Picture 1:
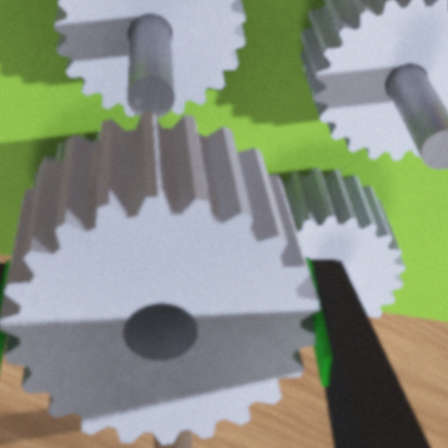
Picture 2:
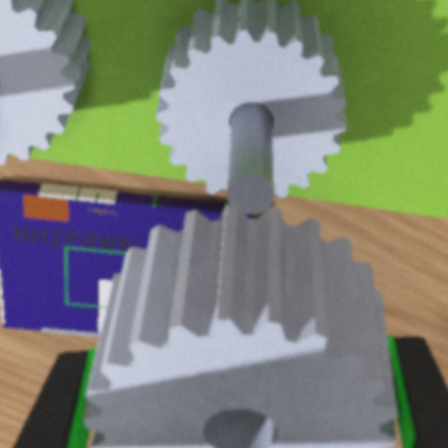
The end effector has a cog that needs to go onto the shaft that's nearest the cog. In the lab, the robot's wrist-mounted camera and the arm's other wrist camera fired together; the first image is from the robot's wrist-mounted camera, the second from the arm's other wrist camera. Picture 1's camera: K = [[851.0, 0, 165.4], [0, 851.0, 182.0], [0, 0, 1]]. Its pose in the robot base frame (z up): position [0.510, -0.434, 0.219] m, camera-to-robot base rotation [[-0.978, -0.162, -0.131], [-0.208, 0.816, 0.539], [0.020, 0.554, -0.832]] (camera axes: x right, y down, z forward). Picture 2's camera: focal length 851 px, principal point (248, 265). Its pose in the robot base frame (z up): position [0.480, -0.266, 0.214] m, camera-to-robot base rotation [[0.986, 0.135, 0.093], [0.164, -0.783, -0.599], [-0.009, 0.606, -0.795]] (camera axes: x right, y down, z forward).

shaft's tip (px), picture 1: (151, 98)
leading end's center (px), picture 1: (154, 234)
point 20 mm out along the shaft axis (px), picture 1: (151, 151)
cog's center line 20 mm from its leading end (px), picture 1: (159, 314)
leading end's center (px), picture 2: (245, 314)
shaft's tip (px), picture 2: (250, 194)
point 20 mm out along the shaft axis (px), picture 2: (249, 254)
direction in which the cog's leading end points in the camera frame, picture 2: [0.03, -0.65, 0.76]
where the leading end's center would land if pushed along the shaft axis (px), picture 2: (248, 181)
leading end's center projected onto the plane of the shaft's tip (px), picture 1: (153, 111)

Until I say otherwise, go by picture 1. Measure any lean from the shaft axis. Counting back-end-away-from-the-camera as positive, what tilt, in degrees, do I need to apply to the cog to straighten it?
2.9 degrees

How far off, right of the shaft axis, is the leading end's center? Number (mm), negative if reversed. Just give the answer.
0

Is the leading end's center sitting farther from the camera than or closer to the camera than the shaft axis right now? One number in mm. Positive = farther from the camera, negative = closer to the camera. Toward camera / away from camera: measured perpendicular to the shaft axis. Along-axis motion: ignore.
3

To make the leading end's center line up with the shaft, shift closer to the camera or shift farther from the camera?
closer

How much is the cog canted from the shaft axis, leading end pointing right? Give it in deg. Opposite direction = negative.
-1.4

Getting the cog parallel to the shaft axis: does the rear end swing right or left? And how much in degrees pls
left, 1.4°
